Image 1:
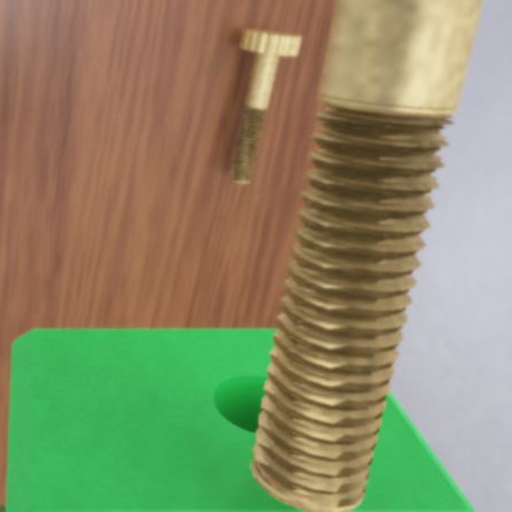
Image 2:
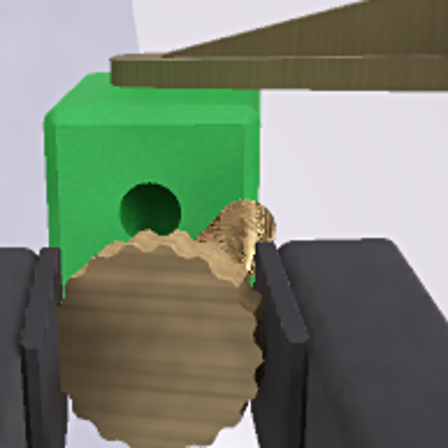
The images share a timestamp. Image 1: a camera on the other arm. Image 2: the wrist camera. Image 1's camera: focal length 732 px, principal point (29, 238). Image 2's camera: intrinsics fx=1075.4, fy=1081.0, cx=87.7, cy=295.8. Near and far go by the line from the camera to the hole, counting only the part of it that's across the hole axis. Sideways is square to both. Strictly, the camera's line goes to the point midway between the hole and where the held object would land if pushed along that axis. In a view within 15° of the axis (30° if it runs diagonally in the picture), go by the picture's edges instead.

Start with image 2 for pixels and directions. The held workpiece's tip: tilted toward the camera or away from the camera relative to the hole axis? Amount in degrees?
Away, 2.2 degrees
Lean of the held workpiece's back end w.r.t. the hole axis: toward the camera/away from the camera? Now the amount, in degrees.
Toward, 2.2 degrees
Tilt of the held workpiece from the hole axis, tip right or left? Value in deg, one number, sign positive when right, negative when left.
9.0
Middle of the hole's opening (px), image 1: (261, 404)
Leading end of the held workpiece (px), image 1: (305, 481)
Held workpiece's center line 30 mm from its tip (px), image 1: (395, 53)
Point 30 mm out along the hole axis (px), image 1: (318, 71)
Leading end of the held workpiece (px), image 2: (246, 228)
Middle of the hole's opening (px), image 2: (150, 213)
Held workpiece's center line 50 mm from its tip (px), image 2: (156, 346)
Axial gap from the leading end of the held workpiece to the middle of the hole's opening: 3 mm
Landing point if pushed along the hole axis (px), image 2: (246, 221)
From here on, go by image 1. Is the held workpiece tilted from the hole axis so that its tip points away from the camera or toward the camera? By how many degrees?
Toward, 9.3 degrees
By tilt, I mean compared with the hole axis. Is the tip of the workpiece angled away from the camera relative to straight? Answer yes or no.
no
